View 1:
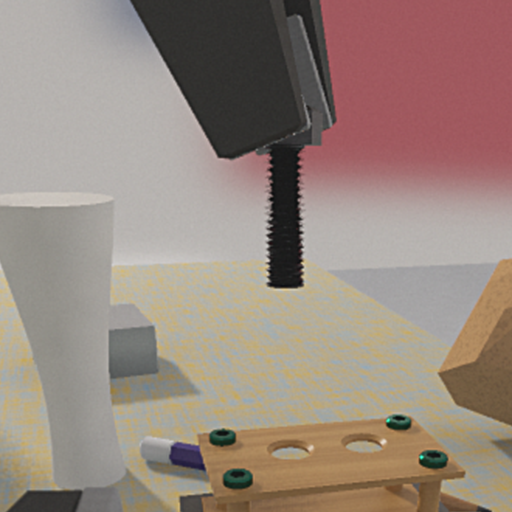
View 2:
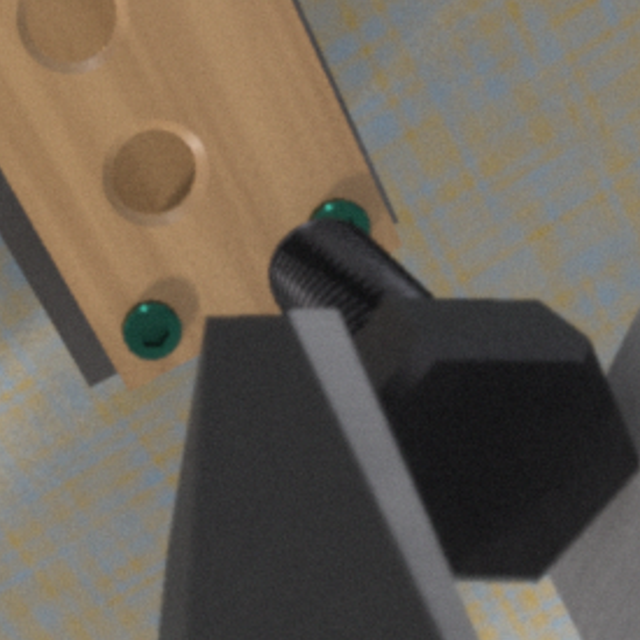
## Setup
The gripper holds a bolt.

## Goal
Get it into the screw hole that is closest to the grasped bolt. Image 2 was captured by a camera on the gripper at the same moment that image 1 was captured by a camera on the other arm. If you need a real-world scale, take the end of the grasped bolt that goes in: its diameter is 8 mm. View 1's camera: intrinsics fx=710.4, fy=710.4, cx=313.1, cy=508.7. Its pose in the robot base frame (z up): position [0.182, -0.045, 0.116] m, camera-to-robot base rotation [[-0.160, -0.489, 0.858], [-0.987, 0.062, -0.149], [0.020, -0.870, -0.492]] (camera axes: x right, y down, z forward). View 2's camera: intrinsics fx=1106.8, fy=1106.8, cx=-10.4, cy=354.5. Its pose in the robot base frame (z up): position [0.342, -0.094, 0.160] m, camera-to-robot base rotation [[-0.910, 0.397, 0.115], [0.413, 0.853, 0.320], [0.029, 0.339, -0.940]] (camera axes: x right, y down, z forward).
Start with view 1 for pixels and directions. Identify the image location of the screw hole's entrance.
[290, 449]
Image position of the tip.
[285, 286]
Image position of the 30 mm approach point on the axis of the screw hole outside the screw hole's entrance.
[291, 321]
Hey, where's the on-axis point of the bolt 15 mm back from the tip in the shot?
[284, 205]
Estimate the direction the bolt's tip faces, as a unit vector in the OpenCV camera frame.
[-0.01, 0.90, 0.43]
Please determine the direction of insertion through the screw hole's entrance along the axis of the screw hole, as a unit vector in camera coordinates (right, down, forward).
[-0.02, 0.87, 0.49]
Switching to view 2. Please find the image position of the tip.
[321, 269]
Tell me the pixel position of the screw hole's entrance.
[155, 174]
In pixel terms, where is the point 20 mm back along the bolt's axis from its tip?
[409, 375]
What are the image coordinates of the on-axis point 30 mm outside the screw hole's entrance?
[220, 245]
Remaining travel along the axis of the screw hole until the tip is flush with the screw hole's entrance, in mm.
38.4 mm
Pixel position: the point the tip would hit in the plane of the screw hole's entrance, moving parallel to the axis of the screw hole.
[206, 171]
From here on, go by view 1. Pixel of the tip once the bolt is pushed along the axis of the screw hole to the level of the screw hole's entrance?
[285, 458]
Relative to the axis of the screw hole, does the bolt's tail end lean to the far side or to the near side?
far side
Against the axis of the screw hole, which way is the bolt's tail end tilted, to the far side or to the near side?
far side
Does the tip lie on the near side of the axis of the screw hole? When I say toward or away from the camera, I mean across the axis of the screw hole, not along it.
yes
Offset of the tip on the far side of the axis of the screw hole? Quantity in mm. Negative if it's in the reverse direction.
-5.2
